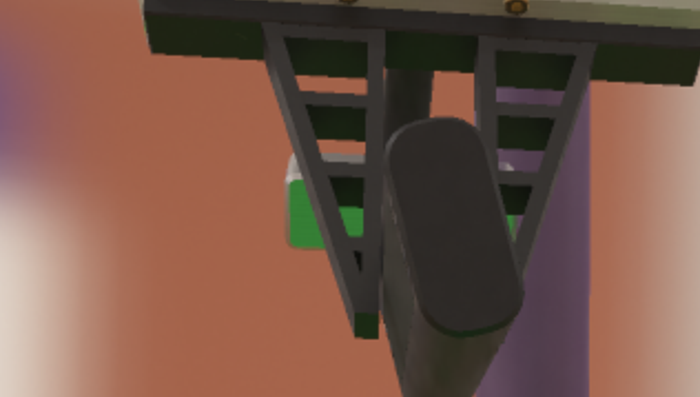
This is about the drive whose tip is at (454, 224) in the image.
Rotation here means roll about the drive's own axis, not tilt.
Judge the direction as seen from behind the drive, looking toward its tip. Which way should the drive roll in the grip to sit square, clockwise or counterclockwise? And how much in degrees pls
15 deg counterclockwise
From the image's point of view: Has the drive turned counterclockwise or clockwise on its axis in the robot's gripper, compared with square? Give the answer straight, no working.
counterclockwise
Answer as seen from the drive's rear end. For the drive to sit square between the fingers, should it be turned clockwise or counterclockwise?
counterclockwise
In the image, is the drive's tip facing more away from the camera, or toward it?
toward
